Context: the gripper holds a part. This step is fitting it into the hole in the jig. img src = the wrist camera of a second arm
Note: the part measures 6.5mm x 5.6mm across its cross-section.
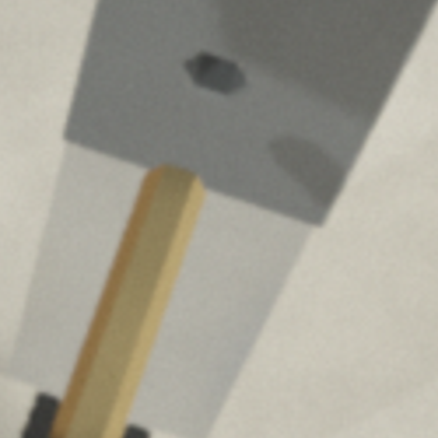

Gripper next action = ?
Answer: It's lined up and straight, so slide it straight in.
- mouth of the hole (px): (214, 77)
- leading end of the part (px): (177, 180)
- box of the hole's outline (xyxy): [182, 56, 245, 97]
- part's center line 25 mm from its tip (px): (102, 389)
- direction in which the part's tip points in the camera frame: [0.35, -0.85, 0.39]
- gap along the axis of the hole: 13.3 mm
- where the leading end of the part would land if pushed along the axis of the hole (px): (214, 77)
